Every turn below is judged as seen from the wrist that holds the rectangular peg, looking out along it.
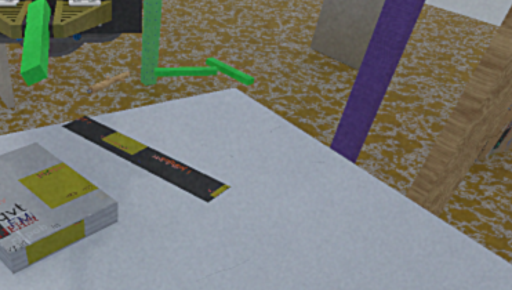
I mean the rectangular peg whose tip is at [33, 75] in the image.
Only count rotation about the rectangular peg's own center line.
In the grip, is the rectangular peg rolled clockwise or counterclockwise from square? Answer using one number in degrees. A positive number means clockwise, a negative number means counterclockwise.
23
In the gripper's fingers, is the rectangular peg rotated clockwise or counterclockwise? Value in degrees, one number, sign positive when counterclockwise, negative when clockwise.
-23
